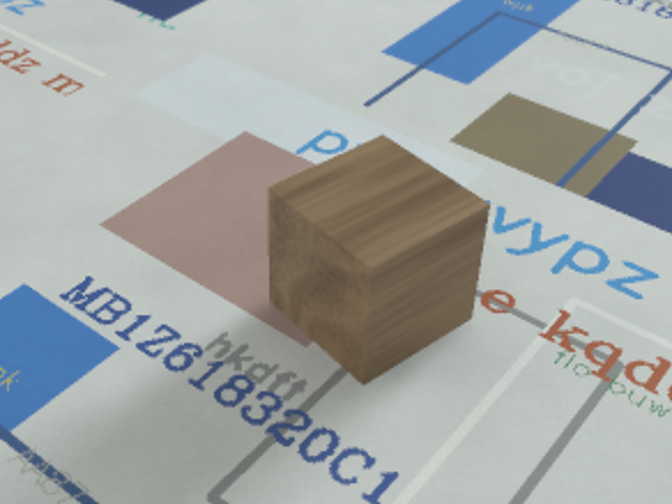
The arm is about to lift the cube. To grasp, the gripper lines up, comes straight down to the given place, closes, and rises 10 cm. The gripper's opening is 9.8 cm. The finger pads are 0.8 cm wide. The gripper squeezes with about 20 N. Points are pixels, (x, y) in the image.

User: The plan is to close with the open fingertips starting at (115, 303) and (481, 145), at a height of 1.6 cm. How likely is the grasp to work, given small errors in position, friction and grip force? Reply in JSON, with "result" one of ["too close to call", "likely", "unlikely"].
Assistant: {"result": "too close to call"}
